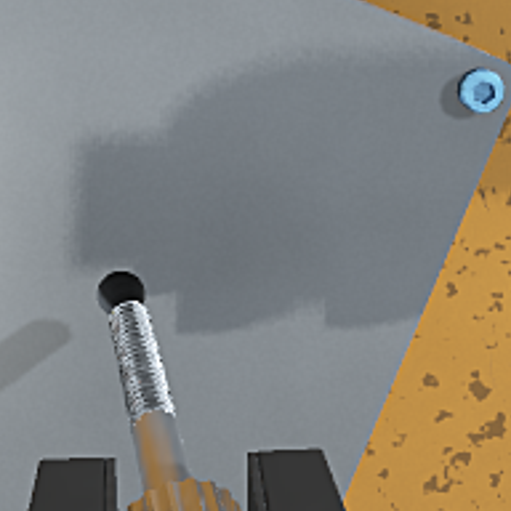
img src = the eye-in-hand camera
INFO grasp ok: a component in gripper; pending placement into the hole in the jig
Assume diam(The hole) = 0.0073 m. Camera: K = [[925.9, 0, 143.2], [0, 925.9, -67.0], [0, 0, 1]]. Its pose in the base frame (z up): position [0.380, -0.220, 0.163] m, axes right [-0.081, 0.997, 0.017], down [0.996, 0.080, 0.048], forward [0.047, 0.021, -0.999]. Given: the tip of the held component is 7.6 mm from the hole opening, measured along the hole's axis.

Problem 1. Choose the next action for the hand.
Tilt the component's tail end 9.3 degrees left and 14.7 degrees towards the camera, pivoting on its tip. Move the component 1.1 mm left. Then guide it straight in.
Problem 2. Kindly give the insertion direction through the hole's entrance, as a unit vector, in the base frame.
[0.00, 0.00, -1.00]
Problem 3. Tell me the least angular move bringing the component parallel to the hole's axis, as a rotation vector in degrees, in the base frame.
[10, -14, 0]
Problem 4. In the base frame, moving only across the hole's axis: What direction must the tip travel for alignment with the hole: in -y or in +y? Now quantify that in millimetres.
-y, 1.1 mm
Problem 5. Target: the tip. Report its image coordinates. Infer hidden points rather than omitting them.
(128, 317)
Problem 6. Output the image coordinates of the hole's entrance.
(121, 294)
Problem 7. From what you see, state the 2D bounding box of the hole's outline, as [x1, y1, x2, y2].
[96, 271, 145, 318]
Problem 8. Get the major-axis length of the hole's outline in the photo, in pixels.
48 px
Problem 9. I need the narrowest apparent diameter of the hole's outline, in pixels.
47 px
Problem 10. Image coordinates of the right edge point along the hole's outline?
(145, 294)
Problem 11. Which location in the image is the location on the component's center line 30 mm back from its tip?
(171, 499)
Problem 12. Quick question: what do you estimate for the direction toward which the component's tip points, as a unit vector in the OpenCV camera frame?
[-0.17, -0.30, 0.94]
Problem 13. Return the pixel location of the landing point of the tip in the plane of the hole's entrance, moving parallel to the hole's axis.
(128, 294)
